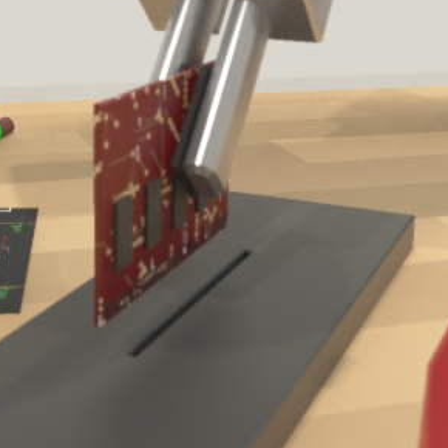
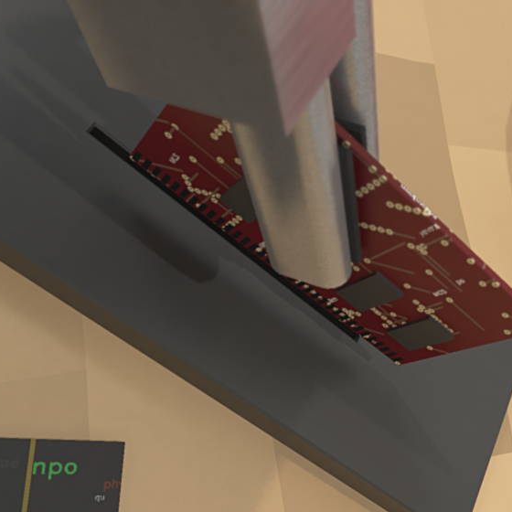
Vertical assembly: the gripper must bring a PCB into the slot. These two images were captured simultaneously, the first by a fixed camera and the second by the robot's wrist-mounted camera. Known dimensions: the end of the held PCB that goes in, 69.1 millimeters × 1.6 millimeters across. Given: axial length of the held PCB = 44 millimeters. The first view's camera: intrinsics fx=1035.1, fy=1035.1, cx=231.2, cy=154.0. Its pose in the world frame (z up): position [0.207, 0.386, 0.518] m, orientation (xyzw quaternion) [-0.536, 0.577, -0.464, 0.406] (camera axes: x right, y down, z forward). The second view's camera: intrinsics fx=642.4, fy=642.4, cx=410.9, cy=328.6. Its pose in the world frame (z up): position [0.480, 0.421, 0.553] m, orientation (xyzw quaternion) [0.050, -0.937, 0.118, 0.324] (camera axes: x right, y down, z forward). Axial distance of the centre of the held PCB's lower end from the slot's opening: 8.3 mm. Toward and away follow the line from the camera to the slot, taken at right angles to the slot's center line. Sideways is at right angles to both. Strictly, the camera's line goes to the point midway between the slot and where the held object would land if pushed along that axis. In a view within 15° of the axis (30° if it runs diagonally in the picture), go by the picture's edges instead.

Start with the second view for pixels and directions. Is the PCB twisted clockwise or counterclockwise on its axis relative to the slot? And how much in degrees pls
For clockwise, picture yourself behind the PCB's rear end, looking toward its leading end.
Counterclockwise, 0.6°
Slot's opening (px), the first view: [197, 295]
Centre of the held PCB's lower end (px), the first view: [169, 269]
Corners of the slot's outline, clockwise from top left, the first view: [128, 352], [243, 251], [251, 252], [137, 354]
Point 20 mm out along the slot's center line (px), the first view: [199, 212]
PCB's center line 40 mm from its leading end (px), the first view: [172, 92]
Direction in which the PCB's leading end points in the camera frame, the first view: [-0.03, 0.97, 0.24]
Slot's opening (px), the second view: [240, 244]
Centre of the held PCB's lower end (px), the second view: [280, 270]
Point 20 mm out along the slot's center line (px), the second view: [284, 214]
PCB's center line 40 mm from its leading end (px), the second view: [397, 204]
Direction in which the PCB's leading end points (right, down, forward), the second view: [-0.62, 0.19, 0.76]
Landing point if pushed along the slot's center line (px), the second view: [262, 280]
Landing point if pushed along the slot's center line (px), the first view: [169, 305]
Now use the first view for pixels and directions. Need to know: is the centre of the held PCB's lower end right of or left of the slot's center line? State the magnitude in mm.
Left, 6.4 mm
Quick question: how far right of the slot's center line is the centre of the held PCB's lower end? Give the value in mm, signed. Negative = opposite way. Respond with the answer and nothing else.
-6.4
